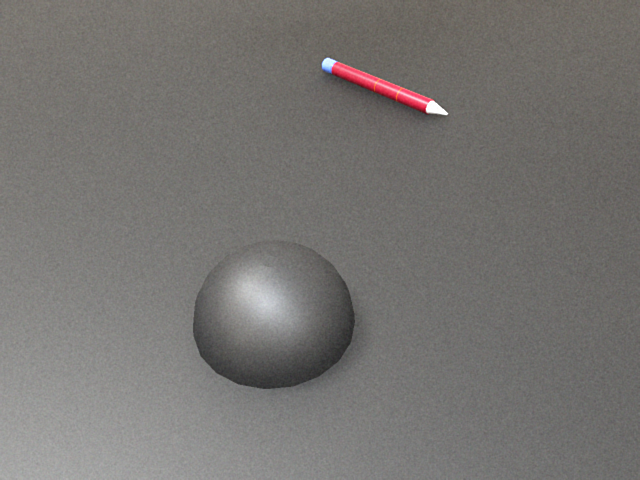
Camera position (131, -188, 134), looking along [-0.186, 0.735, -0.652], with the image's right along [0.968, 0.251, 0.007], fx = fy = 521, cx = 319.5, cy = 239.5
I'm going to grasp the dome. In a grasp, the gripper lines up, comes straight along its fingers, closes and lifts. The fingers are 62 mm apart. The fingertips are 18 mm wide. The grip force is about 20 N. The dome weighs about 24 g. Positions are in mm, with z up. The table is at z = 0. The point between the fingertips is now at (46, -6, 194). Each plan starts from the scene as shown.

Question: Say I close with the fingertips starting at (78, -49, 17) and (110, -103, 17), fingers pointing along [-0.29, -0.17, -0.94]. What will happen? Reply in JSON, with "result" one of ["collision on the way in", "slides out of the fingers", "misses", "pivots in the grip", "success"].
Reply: {"result": "slides out of the fingers"}

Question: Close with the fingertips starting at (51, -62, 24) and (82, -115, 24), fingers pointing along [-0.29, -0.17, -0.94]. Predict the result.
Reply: It slips out as the fingers close.

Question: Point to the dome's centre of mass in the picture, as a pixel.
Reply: (273, 299)
